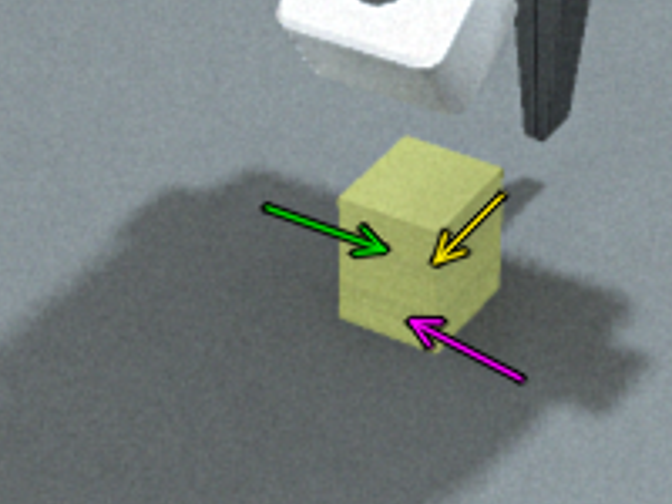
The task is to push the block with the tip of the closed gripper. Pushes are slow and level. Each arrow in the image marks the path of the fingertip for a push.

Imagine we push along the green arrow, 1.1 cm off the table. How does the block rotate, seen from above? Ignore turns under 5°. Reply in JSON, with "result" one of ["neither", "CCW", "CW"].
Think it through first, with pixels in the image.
The push goes from (266, 207) to (383, 249).
In the image, it goes mostly right.
The center of mass is at (420, 243). Projected to the push's height, it's at (420, 262).
The push's line passes through the center of mass.
Pushing right, through the center of mass, slides it with almost no turn.
Answer: {"result": "neither"}
